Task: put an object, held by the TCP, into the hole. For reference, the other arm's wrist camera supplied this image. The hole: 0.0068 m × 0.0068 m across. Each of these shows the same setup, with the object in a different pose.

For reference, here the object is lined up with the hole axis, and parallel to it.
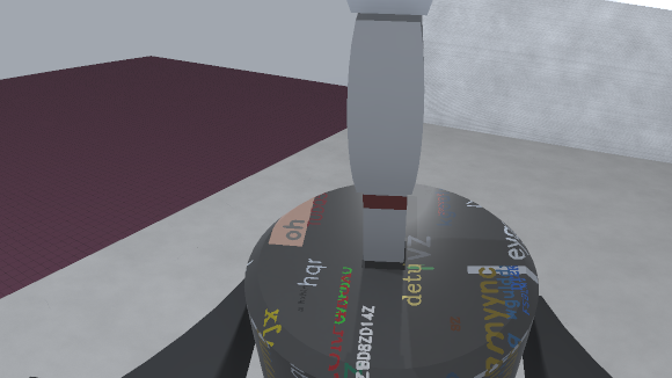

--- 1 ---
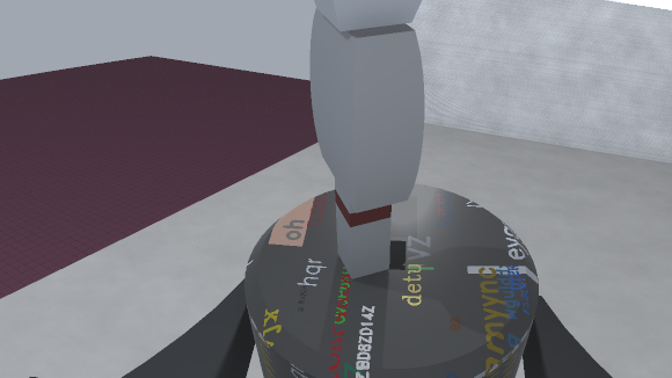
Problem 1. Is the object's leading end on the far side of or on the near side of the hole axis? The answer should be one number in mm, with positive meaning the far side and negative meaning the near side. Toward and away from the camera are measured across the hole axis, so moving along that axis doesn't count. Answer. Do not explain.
-2.0
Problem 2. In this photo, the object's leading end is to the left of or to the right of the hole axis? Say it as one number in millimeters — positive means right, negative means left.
-3.3
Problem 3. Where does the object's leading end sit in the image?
(363, 261)

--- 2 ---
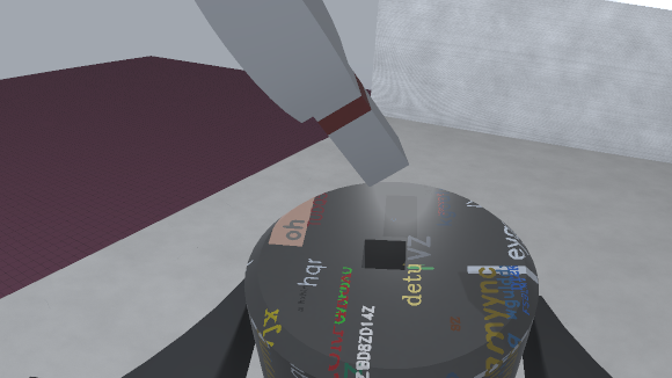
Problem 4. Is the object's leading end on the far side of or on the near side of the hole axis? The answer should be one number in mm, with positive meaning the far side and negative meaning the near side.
-2.0
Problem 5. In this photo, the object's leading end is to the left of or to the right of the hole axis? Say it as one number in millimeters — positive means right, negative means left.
-0.2
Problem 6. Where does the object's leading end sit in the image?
(385, 162)

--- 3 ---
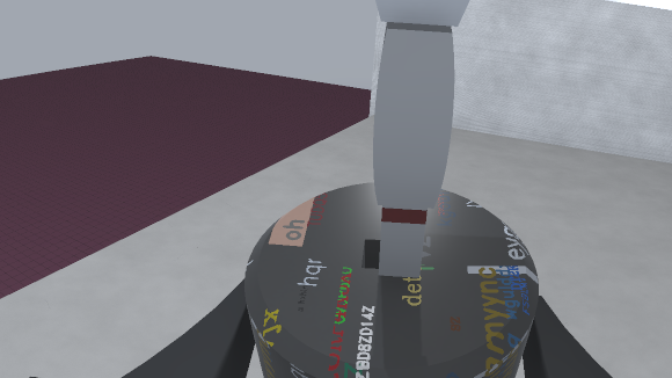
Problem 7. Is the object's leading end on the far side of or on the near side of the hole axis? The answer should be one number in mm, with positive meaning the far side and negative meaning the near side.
-2.4
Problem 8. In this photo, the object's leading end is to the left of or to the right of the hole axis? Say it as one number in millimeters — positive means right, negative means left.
2.4
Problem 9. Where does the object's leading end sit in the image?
(399, 263)

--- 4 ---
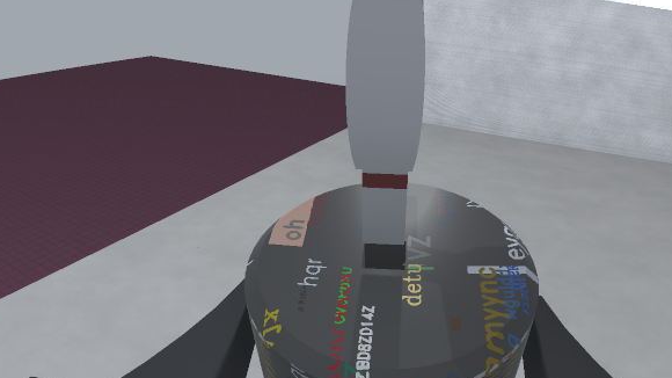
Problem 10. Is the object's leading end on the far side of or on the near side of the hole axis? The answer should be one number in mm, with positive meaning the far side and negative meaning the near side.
-0.2
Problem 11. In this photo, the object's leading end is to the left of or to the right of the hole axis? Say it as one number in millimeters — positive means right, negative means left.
-0.1
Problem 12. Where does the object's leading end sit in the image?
(384, 231)

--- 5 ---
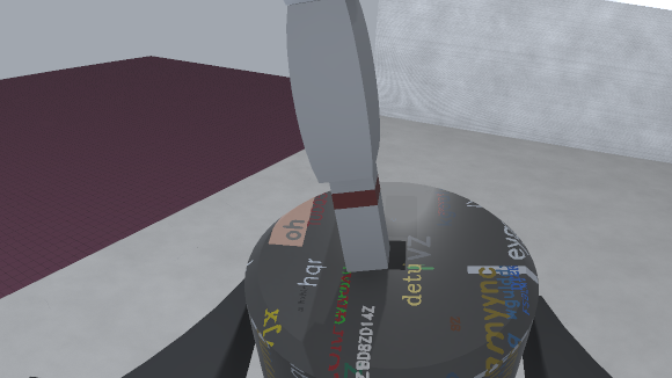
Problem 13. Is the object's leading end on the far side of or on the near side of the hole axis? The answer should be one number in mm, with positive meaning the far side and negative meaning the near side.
-3.0
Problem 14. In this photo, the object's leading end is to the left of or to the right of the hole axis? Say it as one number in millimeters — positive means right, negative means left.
-2.3
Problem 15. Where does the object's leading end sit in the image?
(369, 260)

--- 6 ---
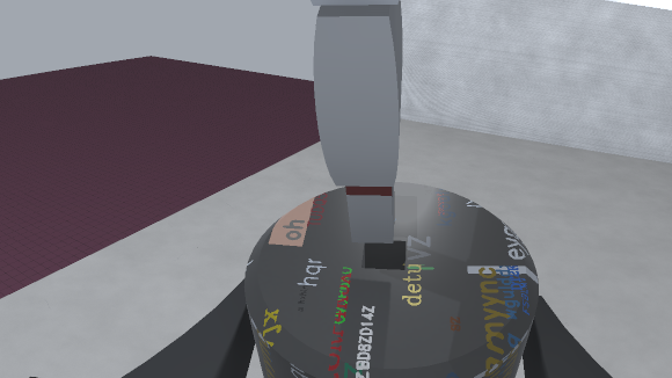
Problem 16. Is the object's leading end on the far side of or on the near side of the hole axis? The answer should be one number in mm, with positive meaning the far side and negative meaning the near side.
0.1
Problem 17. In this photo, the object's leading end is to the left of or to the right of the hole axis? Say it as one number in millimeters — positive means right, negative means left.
-1.7
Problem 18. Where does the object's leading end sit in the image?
(373, 228)

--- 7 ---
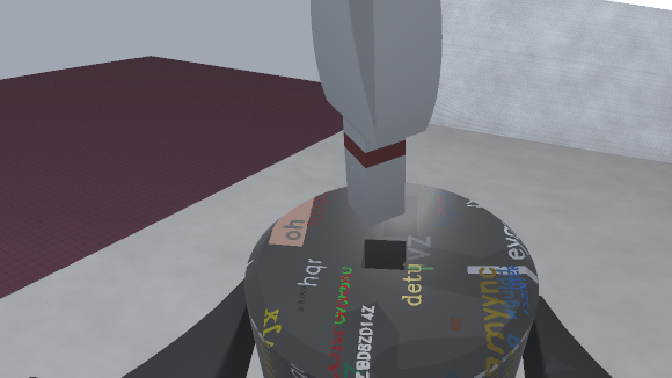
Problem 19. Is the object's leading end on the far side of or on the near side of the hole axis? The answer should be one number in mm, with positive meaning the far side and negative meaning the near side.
-0.1
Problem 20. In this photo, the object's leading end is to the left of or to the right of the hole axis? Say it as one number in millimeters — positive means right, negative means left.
-1.4
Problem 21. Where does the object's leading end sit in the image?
(376, 209)
